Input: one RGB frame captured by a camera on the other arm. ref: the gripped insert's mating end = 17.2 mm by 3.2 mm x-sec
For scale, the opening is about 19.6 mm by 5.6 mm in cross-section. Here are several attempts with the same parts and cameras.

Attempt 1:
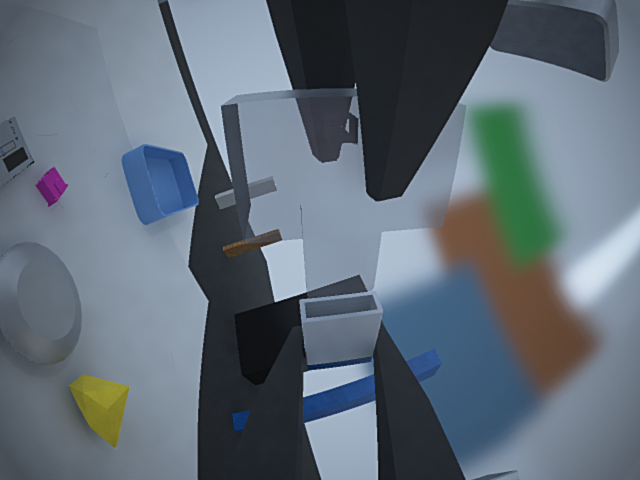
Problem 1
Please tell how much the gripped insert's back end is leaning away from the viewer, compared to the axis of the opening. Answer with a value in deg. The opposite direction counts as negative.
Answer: 0.1

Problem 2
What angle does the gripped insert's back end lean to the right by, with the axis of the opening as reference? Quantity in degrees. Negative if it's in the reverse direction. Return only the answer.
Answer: 0.1

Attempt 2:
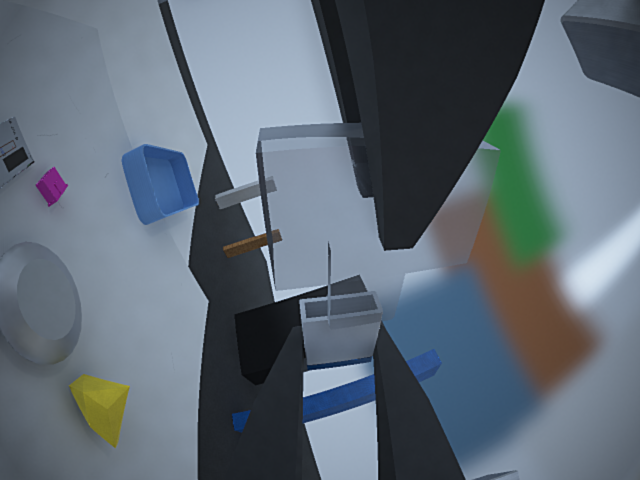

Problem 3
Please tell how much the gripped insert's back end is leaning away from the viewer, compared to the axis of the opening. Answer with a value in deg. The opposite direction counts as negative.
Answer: 0.2

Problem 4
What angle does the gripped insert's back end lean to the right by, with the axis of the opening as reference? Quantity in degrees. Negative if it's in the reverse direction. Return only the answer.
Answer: 0.3

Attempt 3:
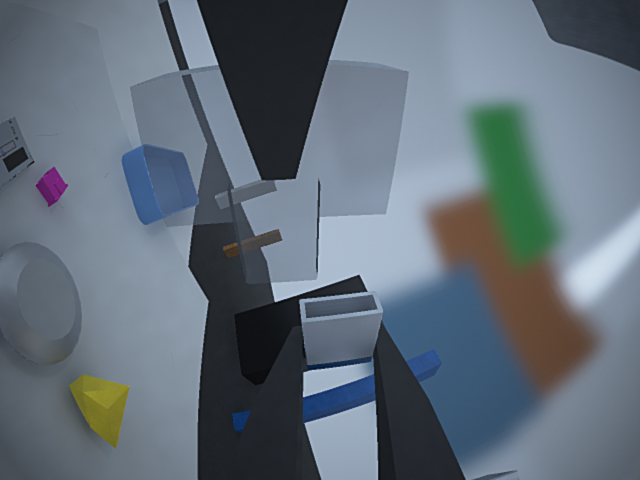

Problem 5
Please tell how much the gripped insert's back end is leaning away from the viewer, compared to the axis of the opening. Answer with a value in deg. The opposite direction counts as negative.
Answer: -4.0

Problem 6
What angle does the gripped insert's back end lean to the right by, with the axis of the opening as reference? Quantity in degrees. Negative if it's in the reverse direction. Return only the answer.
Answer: 2.5

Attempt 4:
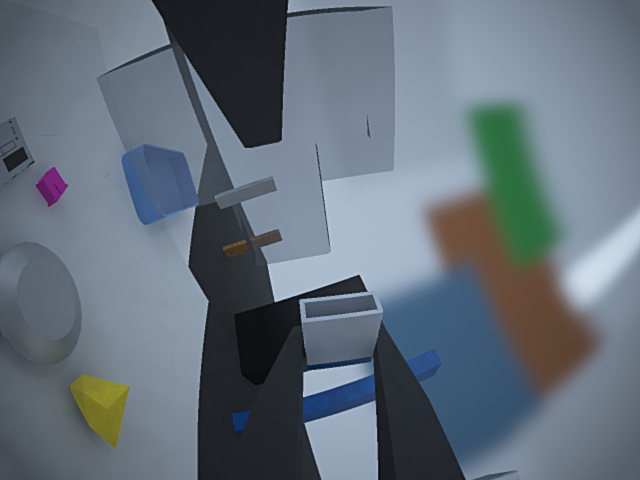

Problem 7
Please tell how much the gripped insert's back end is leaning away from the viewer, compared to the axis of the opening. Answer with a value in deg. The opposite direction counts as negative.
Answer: -8.2

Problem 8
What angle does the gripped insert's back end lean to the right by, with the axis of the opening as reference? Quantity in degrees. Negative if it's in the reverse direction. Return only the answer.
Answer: -5.7

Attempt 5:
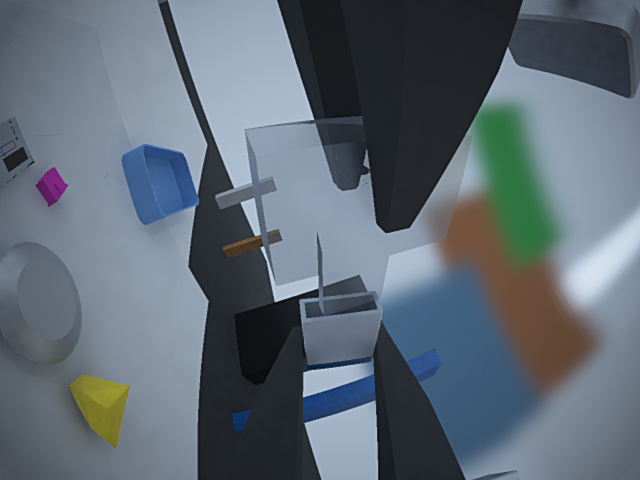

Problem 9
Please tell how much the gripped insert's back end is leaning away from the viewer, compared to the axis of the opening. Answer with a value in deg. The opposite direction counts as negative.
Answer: -2.5

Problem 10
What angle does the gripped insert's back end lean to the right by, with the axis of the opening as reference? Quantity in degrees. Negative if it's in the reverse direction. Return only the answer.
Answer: 0.5

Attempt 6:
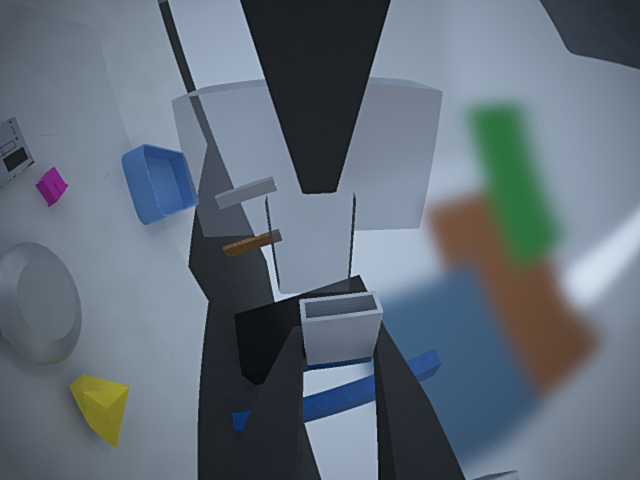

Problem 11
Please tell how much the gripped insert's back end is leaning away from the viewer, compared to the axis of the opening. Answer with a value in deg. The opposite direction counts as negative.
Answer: -1.7

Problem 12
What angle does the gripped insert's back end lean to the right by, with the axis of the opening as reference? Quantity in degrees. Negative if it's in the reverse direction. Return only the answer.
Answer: 0.4

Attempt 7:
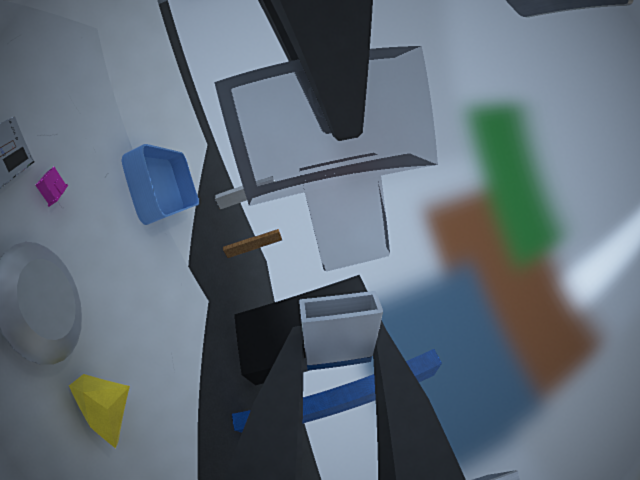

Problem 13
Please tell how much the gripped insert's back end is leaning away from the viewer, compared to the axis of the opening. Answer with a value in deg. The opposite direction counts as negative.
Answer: 7.3

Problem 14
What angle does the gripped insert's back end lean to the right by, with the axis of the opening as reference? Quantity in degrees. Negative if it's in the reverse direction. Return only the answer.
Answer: -11.7

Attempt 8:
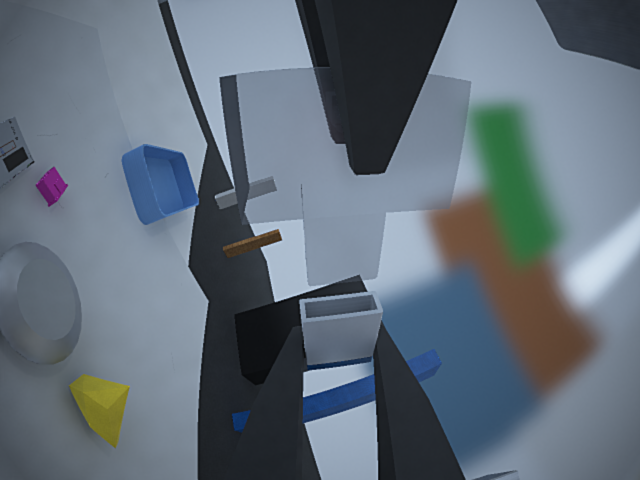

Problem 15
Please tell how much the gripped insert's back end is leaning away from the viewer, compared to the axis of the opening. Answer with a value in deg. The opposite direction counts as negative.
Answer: 0.0

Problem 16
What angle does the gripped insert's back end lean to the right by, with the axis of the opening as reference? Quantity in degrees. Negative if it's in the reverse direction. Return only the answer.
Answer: 0.0
